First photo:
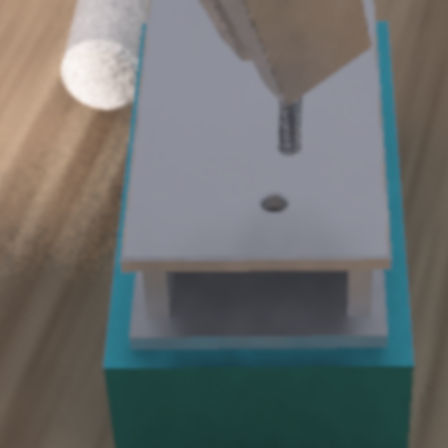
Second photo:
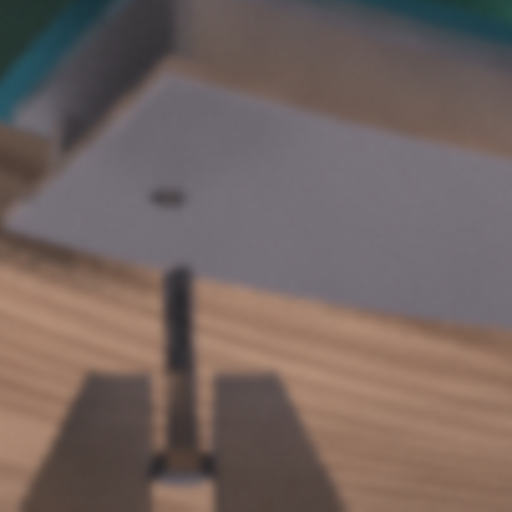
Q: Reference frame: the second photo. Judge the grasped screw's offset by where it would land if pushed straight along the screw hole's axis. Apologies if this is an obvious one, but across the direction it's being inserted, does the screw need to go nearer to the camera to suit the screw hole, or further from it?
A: nearer

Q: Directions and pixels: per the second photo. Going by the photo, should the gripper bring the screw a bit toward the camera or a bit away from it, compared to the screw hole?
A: A bit toward the camera, 2.8 mm.

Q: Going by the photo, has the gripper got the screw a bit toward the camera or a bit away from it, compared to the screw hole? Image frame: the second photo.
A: A bit away from the camera, 2.8 mm.

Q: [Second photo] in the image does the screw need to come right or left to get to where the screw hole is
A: left

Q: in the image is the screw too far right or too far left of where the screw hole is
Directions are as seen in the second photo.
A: too far right

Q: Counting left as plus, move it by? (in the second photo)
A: 0.9 mm

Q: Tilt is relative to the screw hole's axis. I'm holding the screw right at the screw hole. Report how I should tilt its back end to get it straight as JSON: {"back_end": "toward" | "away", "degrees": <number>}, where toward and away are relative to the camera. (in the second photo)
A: {"back_end": "toward", "degrees": 3}

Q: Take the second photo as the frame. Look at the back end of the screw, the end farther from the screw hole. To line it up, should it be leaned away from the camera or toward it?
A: Toward it

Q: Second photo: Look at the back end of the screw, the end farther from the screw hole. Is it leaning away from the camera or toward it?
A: Away
